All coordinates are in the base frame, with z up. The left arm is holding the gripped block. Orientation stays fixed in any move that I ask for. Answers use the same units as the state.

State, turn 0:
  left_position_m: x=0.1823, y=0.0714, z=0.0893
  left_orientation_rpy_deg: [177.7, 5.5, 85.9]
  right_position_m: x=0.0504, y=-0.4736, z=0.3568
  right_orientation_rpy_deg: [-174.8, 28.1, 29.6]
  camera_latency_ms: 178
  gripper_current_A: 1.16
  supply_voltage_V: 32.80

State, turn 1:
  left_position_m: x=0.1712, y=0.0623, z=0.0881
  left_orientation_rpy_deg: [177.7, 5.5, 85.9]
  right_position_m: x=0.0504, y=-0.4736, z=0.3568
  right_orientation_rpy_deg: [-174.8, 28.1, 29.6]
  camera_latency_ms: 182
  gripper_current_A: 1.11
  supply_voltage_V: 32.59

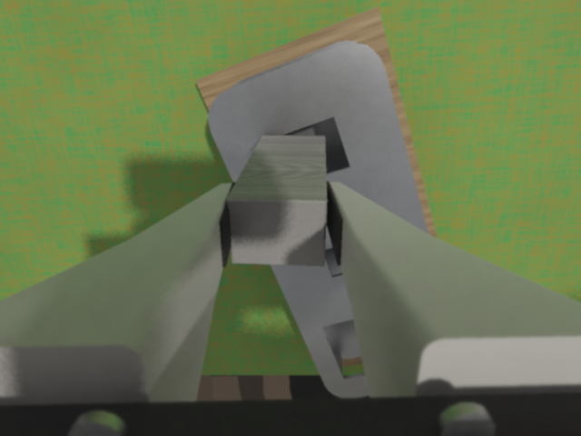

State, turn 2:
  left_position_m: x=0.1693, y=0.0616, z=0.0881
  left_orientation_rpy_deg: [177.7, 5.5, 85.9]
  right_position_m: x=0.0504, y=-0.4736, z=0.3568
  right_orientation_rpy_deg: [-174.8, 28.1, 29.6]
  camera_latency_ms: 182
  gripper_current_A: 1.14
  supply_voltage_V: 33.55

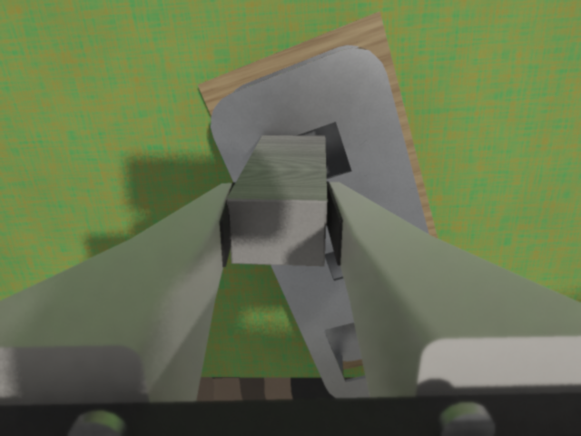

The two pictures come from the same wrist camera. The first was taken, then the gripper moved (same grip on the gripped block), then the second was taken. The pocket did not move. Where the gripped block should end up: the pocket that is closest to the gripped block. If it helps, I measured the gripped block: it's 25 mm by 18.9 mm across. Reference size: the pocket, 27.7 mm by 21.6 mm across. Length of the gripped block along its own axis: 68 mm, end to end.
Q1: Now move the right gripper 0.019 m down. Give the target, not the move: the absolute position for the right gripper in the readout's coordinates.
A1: x=0.0504, y=-0.4736, z=0.3378
